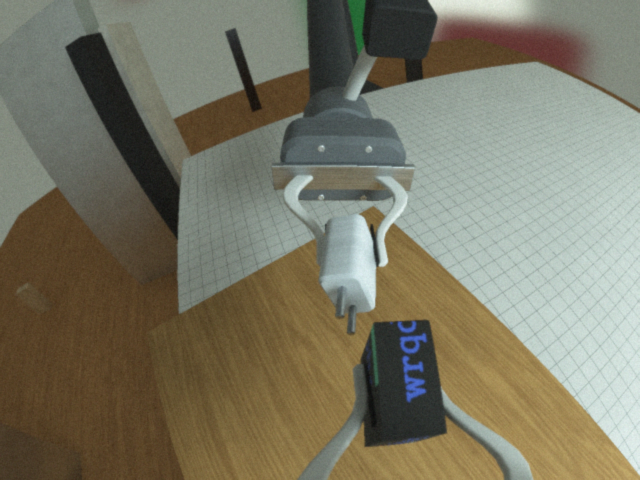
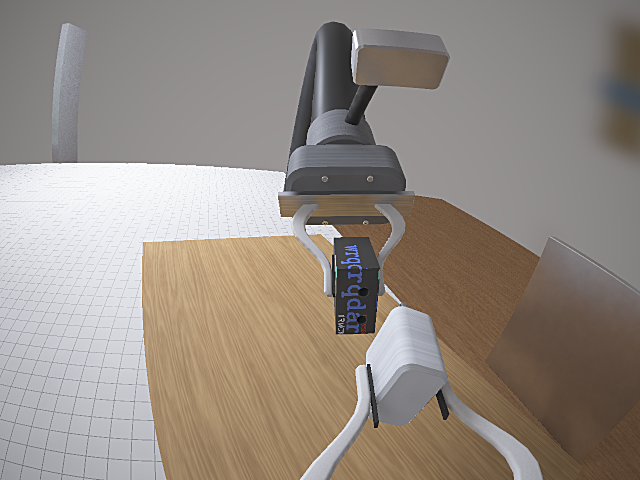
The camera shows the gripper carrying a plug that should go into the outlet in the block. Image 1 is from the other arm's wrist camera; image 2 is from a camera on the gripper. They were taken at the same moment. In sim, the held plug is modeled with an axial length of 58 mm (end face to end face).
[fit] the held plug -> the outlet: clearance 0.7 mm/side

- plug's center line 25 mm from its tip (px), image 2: [399, 348]
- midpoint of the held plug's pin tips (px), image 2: [395, 318]
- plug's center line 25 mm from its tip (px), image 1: [349, 282]
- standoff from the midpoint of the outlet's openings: 9.9 mm
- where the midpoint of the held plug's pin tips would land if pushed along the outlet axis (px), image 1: [346, 345]
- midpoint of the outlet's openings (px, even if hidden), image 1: [383, 342]
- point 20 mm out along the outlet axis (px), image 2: [366, 328]
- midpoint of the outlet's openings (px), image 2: [362, 306]
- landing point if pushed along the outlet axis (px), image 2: [392, 308]

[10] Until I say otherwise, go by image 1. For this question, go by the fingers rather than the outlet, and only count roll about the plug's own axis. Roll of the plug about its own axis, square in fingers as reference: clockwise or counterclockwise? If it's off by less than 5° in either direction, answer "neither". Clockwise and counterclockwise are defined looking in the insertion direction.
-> clockwise

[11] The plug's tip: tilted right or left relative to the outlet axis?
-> left

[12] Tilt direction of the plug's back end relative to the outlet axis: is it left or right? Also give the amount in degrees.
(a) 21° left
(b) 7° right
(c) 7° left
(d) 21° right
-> b
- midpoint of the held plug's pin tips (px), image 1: [345, 326]

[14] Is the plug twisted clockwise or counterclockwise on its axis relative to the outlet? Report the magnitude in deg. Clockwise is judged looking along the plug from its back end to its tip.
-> 21° clockwise
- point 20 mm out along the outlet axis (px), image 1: [379, 305]

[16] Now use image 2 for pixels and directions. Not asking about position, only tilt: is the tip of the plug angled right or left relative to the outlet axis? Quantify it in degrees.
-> 6° right

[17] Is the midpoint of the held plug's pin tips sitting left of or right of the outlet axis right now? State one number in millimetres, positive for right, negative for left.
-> 15.9

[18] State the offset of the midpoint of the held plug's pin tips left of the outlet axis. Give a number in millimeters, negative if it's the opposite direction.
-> -15.9
